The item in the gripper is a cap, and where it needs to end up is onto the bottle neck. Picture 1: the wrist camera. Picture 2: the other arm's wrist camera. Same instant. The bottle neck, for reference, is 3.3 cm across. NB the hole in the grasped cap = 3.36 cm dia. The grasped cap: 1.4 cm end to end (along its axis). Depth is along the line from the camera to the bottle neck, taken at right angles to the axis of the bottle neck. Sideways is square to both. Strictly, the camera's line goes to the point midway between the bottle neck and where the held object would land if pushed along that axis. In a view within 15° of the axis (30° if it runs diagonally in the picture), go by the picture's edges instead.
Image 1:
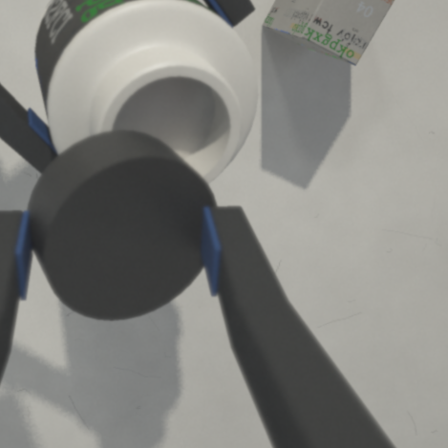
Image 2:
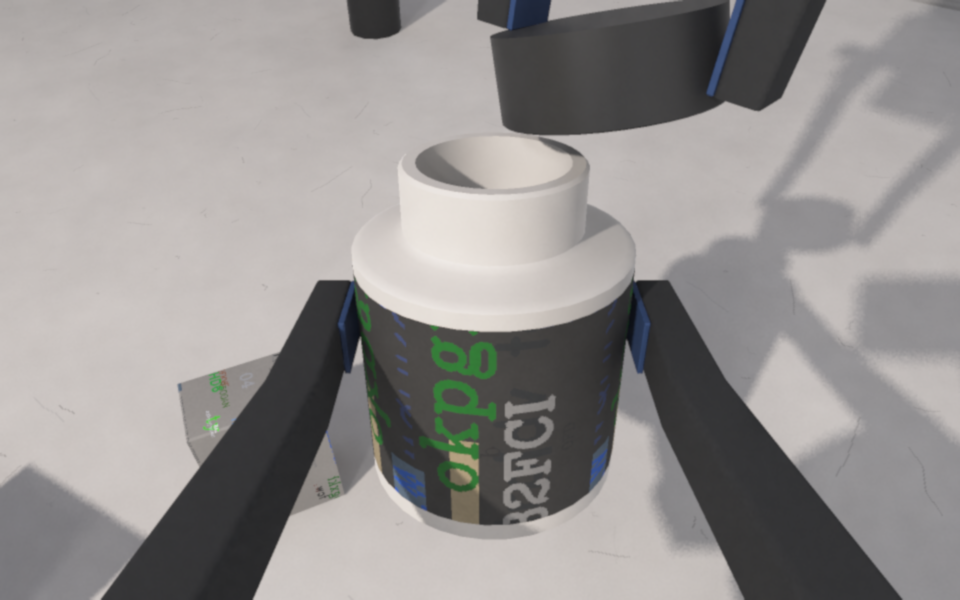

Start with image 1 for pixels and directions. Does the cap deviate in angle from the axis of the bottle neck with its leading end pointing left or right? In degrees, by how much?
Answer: 10.0 deg left
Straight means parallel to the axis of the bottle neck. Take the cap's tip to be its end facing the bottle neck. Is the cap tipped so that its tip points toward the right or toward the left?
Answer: Its tip points toward the left.
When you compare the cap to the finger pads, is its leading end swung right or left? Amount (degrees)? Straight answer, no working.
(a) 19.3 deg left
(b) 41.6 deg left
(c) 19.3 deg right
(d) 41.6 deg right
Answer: a
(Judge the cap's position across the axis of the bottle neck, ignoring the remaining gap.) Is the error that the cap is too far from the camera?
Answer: Yes
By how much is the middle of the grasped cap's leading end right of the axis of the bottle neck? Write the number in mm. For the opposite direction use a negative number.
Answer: -19
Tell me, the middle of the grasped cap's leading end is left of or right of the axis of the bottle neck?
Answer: Left
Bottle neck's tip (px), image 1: x=171, y=135
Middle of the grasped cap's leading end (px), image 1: x=110, y=210
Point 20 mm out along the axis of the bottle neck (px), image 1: x=197, y=176
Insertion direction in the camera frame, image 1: [-0.17, -0.48, 0.86]
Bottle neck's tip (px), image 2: x=493, y=160
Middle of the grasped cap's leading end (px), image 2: x=612, y=107
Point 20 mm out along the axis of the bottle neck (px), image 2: x=494, y=37
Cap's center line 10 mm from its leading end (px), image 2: x=607, y=44
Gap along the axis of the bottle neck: 9 mm
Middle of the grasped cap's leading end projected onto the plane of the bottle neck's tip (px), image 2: x=607, y=159
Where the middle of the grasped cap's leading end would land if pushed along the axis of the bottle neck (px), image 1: x=103, y=190
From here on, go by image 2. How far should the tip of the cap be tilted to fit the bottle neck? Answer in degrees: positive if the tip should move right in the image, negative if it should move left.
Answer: -9.3°
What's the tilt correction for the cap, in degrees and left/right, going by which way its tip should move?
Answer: 9.3° left
